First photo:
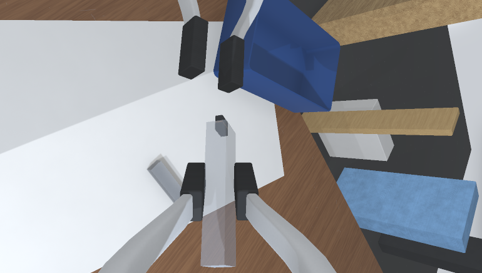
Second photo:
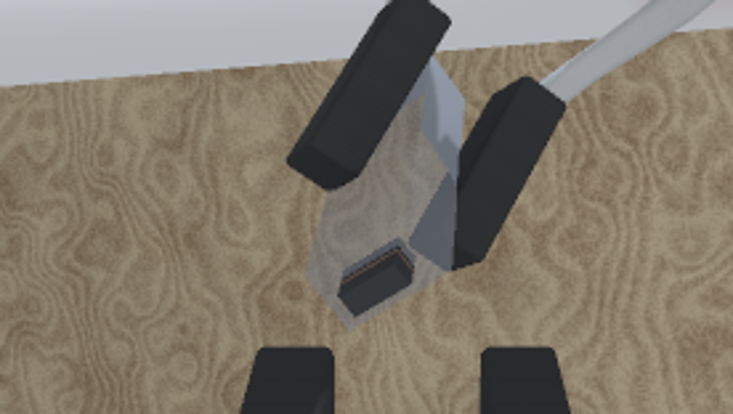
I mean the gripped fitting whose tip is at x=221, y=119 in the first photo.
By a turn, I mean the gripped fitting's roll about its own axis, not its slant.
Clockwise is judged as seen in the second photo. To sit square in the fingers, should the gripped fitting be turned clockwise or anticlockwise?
anticlockwise

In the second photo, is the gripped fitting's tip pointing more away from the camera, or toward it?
toward

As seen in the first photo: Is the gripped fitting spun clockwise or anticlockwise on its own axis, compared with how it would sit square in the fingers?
anticlockwise
